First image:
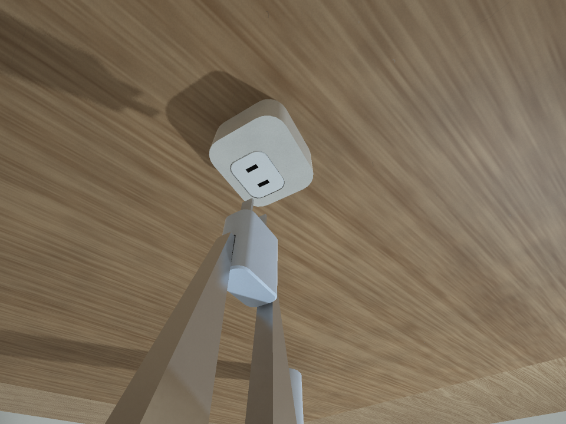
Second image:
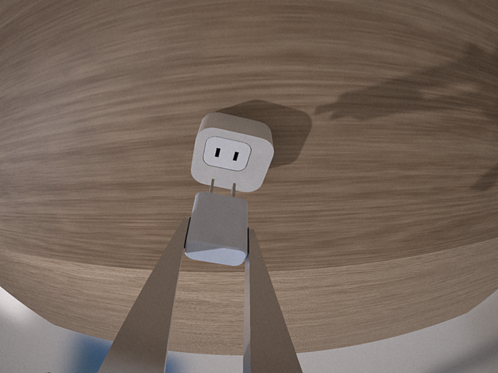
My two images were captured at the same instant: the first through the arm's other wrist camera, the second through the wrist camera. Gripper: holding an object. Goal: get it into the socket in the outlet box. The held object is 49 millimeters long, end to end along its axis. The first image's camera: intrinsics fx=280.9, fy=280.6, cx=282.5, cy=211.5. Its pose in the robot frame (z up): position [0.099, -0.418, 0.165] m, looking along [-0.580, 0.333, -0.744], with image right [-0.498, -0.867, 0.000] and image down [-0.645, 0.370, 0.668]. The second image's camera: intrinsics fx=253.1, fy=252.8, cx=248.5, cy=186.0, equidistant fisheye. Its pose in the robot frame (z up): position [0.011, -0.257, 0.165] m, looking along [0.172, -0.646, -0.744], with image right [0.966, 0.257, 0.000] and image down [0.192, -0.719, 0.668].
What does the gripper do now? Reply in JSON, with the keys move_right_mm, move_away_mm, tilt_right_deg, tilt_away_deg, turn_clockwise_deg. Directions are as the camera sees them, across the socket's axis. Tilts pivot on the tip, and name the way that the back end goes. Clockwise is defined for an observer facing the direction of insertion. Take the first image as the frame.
{"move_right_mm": -0.4, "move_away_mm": 0.3, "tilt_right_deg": 0, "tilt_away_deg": 0, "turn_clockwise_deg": 0}
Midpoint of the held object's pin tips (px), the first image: (254, 208)
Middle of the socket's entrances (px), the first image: (257, 176)
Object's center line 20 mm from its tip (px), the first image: (251, 236)
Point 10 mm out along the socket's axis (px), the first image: (256, 185)
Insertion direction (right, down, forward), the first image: [0.00, -0.67, 0.74]
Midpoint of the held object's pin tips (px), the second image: (222, 184)
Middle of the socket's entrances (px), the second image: (226, 154)
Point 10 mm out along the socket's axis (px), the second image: (225, 163)
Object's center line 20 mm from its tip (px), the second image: (220, 209)
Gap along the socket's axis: 30.4 mm
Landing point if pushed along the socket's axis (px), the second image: (226, 155)
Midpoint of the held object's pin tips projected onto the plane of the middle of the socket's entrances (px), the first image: (258, 175)
